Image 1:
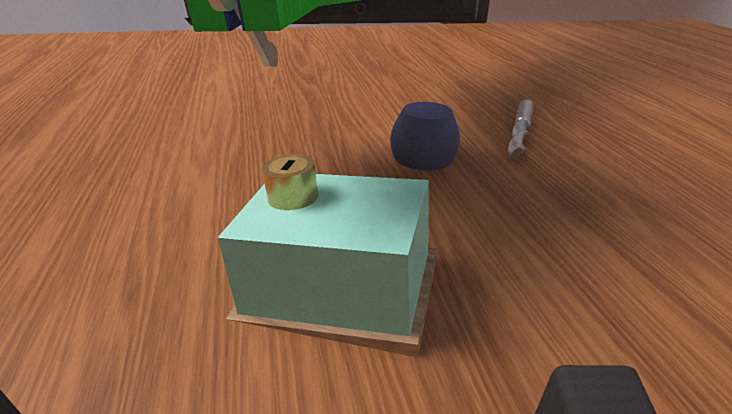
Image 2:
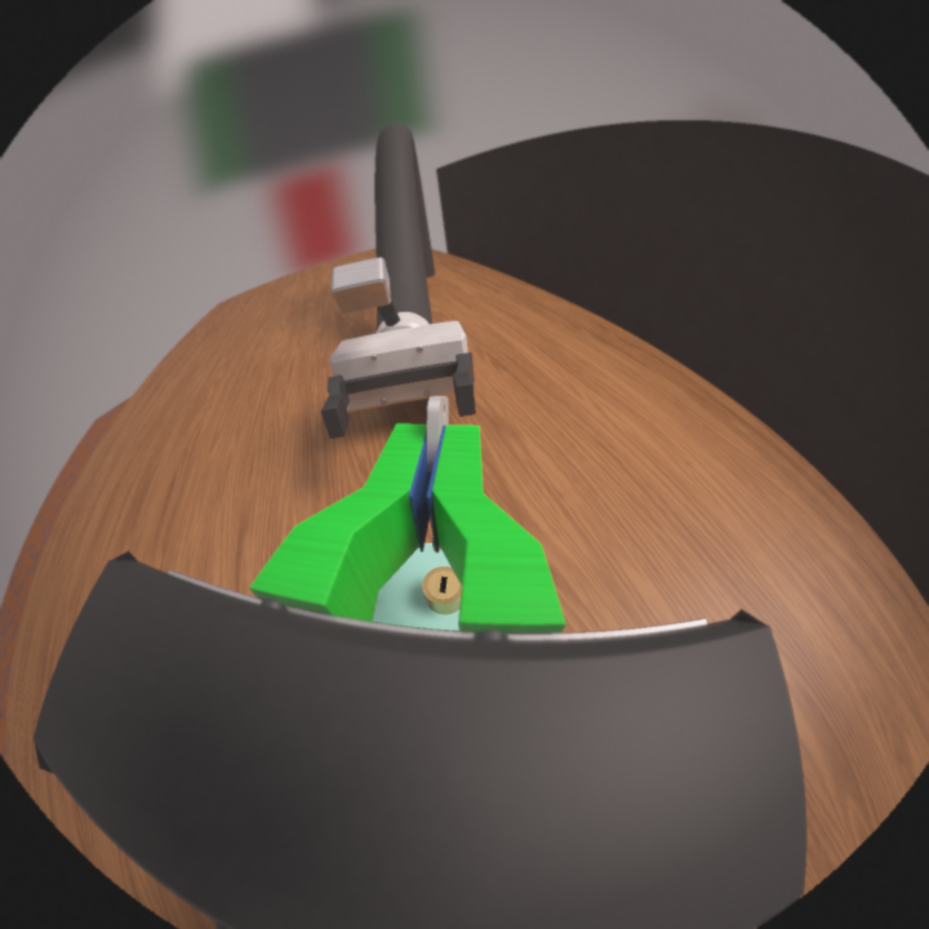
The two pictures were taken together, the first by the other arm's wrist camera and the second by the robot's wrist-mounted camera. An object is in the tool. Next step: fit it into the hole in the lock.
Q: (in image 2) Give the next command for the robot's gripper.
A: Swing the object's back end 9 deg to the left and 32 deg toward the viewer, pivoting on its tip. Move the object 0.0028 m away from the viewer. Then push it straight in.
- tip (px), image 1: [274, 64]
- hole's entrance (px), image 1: [288, 165]
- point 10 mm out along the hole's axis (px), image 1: [283, 137]
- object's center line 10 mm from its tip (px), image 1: [261, 39]
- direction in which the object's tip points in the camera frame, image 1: [0.19, 0.44, 0.88]
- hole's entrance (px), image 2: [443, 584]
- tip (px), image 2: [437, 550]
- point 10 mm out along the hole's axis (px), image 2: [441, 574]
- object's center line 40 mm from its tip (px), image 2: [438, 427]
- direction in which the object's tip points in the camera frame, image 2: [-0.03, 0.98, 0.18]
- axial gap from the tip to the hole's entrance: 0.0329 m
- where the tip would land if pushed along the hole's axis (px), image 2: [444, 590]
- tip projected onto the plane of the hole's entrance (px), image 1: [289, 161]
